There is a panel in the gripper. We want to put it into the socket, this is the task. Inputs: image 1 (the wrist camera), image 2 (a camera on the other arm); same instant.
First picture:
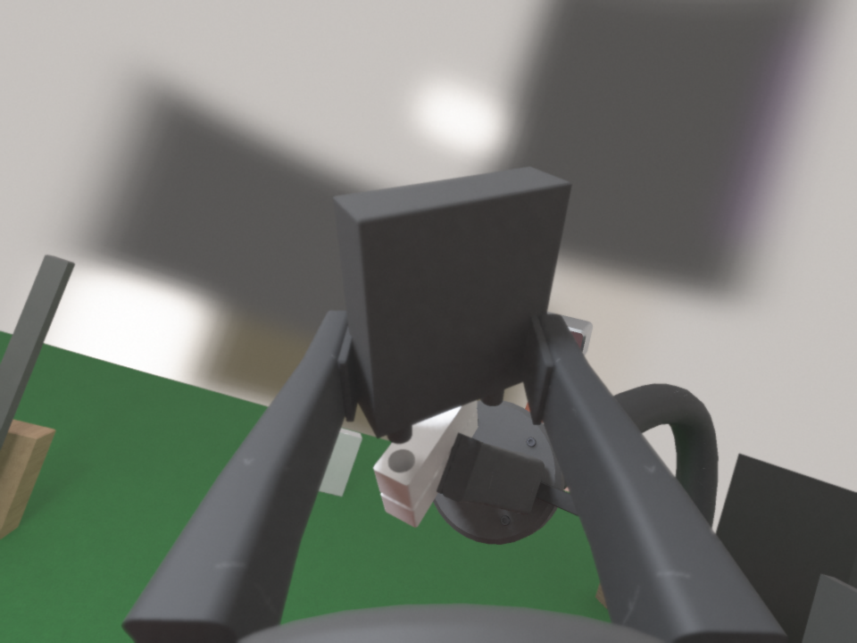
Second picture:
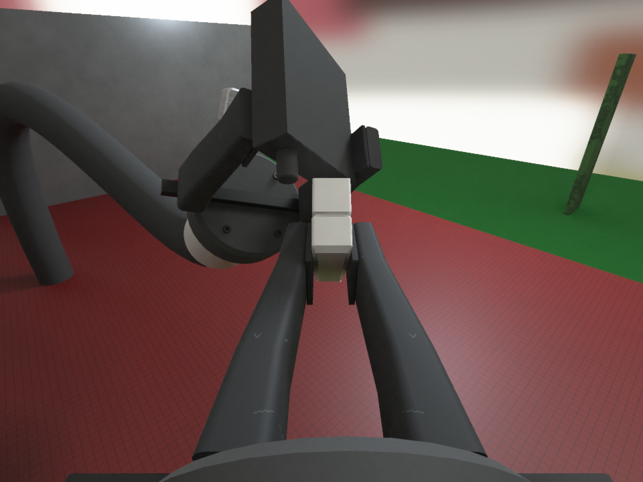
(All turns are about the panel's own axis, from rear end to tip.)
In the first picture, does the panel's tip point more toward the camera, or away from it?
Away
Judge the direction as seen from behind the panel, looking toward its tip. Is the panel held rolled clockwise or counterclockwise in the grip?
Counterclockwise
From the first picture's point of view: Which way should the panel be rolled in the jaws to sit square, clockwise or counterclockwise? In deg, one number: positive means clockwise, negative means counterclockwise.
28.6
